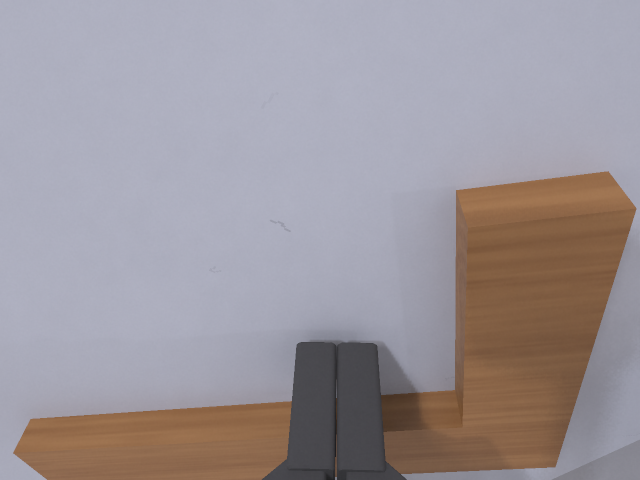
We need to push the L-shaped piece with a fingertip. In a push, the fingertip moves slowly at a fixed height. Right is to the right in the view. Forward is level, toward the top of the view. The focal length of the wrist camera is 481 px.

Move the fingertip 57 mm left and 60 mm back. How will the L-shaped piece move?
It slides, and turns counterclockwise by about 15° (seen from above).

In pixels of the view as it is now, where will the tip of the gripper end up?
(169, 465)

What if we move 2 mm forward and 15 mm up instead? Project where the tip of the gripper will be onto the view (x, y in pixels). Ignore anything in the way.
(336, 421)

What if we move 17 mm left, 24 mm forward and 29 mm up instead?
(244, 430)
